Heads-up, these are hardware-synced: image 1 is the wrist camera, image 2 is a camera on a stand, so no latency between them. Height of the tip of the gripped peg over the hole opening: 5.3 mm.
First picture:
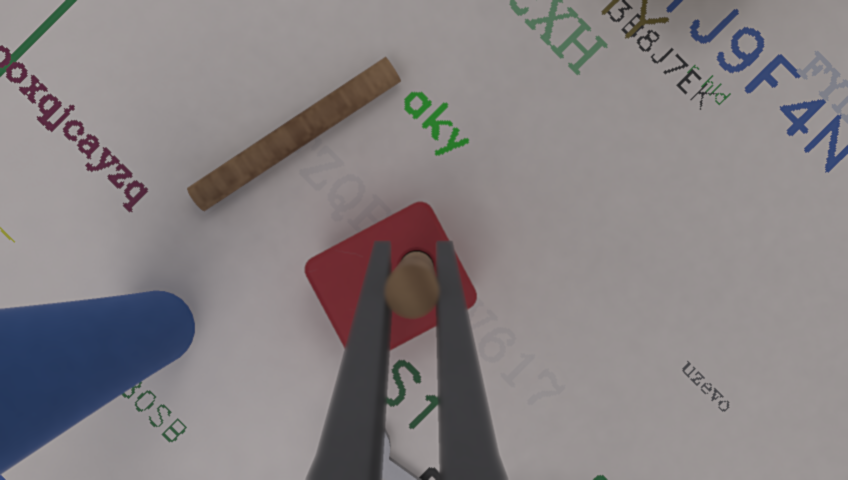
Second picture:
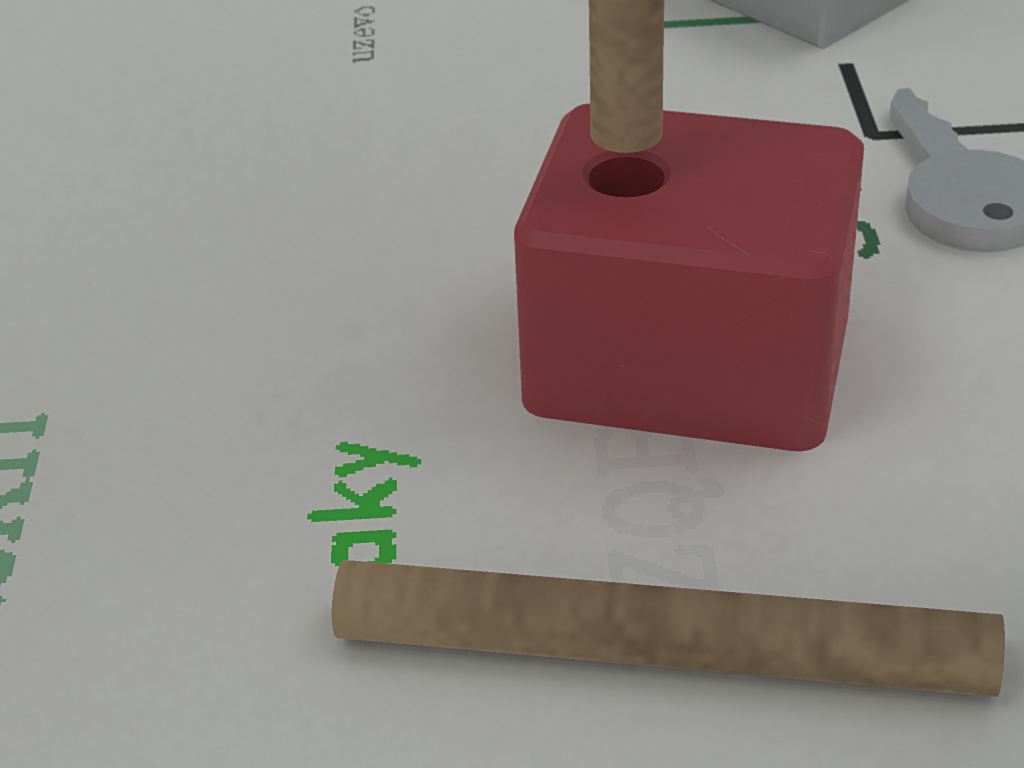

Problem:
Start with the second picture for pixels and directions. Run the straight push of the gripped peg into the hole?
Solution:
Yes. It's lined up and straight, so guide it straight in.
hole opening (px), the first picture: [416, 267]
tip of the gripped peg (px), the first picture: [416, 268]
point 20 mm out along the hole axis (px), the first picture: [415, 271]
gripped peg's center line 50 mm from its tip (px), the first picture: [413, 283]
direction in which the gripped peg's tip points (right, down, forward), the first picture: [0.00, -0.01, 1.00]
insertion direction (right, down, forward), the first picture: [0.00, -0.01, 1.00]
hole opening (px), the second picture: [626, 172]
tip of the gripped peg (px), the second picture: [626, 133]
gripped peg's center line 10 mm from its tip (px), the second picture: [626, 56]
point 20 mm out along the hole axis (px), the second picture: [626, 18]
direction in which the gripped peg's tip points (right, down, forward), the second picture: [0.04, 0.77, 0.64]
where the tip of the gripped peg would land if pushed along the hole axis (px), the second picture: [626, 172]
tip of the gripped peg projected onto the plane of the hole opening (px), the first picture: [416, 267]
